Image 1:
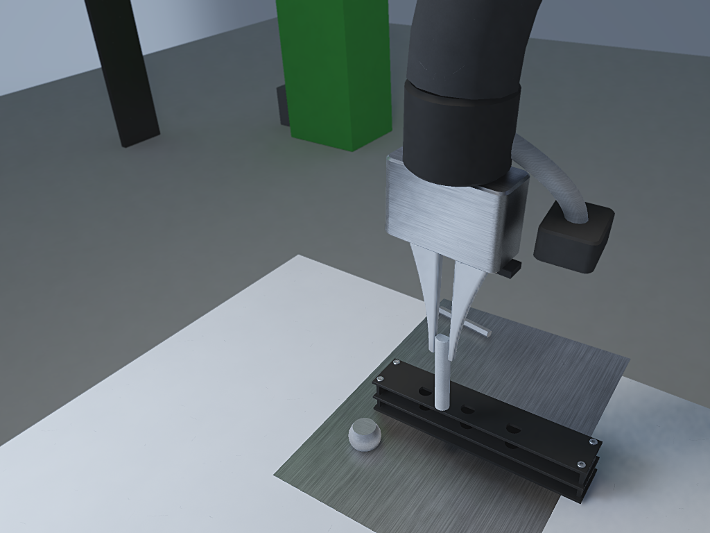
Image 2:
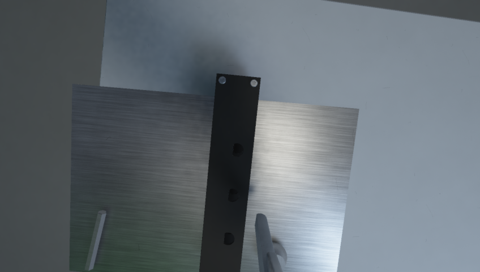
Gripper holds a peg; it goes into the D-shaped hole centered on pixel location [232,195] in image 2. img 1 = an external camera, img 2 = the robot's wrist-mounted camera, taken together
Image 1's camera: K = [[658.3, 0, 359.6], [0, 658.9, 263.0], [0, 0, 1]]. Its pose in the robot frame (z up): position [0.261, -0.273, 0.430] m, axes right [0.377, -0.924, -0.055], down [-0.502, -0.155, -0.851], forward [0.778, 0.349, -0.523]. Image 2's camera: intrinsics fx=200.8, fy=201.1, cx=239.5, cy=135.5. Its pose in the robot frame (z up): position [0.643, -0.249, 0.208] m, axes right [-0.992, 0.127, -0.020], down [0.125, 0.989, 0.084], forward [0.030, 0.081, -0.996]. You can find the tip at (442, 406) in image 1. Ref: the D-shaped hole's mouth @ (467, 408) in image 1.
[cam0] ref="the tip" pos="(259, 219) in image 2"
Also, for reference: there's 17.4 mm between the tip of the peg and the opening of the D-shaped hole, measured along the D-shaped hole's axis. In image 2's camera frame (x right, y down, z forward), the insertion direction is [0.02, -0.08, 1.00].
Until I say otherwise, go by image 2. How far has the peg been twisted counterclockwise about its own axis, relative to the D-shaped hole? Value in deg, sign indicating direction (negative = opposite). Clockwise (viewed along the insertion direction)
-3.0

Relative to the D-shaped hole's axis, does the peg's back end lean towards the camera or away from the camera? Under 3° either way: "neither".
neither

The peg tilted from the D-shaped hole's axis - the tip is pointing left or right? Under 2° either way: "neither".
neither

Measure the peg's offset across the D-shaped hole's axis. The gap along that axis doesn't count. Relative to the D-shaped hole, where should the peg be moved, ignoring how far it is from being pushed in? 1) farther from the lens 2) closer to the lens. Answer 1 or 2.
2

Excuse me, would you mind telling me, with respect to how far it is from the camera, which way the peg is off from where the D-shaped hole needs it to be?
Too far from the camera
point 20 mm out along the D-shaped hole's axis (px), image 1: (468, 390)
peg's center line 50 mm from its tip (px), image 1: (442, 357)
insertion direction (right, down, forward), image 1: [0.05, 0.85, 0.52]
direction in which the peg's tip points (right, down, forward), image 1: [0.05, 0.85, 0.52]
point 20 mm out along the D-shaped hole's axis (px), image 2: (230, 204)
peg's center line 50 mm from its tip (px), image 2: (266, 264)
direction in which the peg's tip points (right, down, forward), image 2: [0.02, -0.08, 1.00]
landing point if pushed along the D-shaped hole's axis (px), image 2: (258, 210)
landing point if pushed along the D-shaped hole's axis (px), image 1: (441, 421)
